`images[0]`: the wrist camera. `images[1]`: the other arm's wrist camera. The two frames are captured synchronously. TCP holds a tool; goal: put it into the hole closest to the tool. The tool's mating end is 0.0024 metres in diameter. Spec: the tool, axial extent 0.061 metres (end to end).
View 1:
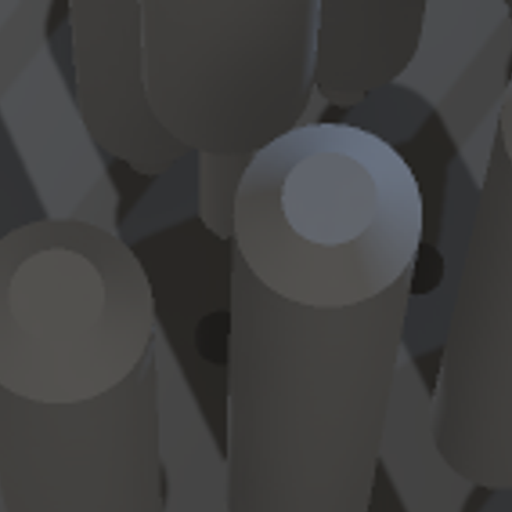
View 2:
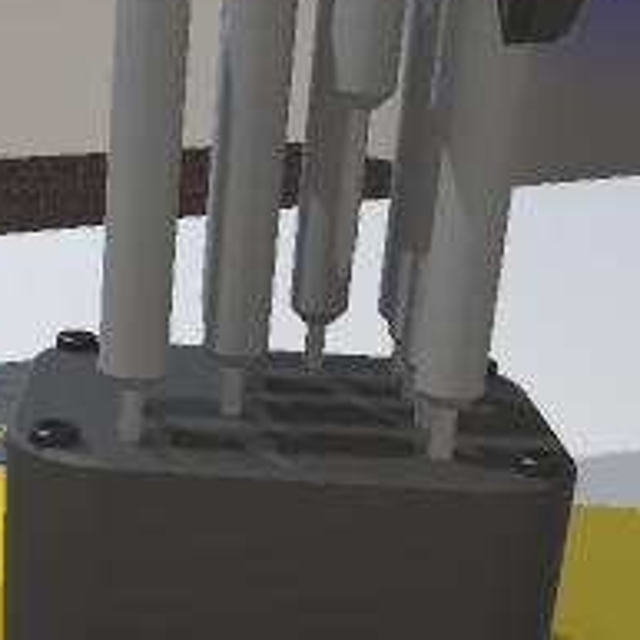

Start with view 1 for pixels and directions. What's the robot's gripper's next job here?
It's lined up and straight, so guide it straight in.
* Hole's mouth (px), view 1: (221, 337)
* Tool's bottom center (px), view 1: (224, 235)
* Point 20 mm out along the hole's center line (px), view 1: (224, 203)
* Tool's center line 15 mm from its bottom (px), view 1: (227, 117)
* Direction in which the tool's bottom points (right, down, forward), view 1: [0.01, 0.13, 0.99]
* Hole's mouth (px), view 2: (327, 417)
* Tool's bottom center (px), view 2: (341, 280)
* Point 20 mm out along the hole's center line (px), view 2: (346, 239)
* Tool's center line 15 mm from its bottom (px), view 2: (356, 139)
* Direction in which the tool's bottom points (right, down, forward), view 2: [-0.06, 0.93, 0.36]
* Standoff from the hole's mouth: 1.55 cm
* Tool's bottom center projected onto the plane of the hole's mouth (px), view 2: (327, 417)
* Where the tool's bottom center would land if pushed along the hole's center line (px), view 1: (222, 336)
